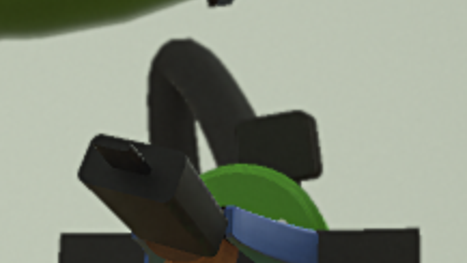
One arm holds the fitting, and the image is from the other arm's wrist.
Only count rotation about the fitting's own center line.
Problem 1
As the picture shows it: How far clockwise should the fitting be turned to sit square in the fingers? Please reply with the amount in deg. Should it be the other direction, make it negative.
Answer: -15.5
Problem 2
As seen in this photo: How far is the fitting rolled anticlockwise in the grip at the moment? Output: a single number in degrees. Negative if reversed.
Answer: -15.5
